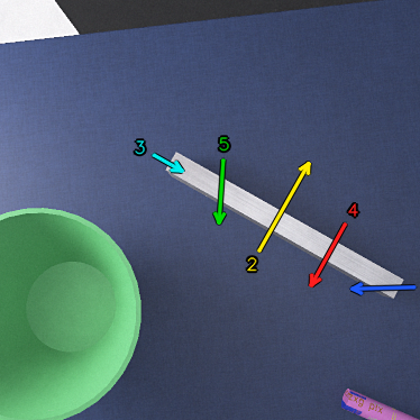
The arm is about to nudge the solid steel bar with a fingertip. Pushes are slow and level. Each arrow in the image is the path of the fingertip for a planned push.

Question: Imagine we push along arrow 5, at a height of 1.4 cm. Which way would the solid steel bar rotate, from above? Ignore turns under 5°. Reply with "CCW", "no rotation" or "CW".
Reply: CCW
